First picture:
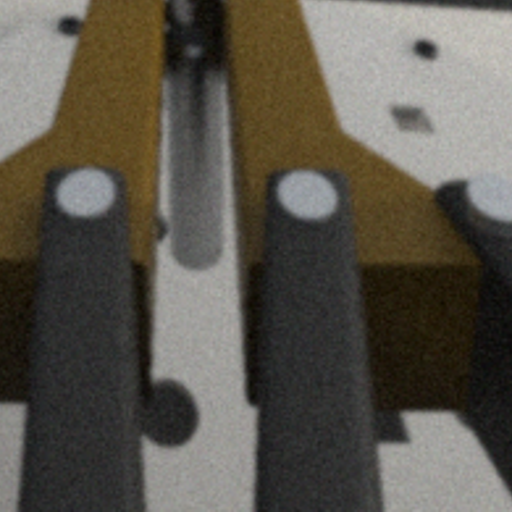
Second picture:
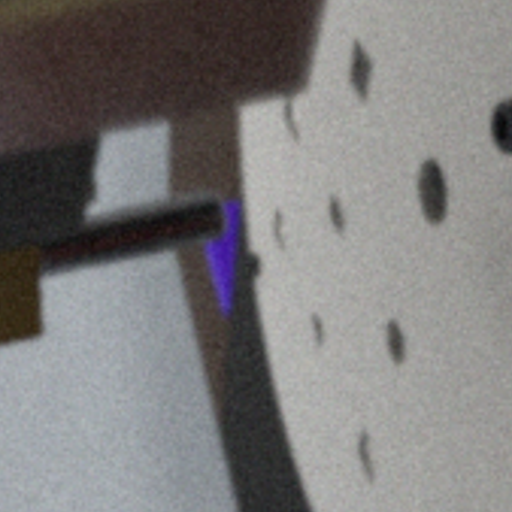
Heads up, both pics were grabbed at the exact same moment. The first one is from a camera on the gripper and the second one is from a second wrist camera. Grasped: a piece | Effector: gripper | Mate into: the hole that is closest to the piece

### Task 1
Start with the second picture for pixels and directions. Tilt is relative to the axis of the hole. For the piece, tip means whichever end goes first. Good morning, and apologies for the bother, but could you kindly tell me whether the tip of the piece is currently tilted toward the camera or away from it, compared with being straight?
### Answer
Away

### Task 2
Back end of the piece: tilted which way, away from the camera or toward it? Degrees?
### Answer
Toward the camera, 8°

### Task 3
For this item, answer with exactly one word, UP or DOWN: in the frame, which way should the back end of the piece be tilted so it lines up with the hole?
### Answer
UP

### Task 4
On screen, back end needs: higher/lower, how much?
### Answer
Higher, 6°

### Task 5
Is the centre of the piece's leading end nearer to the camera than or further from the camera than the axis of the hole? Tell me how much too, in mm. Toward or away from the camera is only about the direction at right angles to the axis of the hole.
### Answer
1 mm nearer

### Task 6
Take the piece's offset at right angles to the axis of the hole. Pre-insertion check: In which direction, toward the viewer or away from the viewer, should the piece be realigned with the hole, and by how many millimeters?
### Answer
Away from the viewer, 1 mm
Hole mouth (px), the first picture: (166, 411)
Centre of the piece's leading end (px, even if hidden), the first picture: (196, 249)
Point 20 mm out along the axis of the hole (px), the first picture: (186, 307)
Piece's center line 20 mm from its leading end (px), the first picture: (195, 132)
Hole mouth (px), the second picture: (432, 192)
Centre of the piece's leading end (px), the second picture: (219, 213)
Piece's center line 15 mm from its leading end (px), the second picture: (121, 234)
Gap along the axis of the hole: 31 mm
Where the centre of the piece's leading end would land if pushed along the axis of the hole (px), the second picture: (434, 190)
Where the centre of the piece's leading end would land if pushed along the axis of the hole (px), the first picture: (165, 416)

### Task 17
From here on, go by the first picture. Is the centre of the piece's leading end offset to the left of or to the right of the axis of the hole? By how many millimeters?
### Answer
0 mm

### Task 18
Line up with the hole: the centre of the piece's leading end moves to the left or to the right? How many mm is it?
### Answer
0 mm
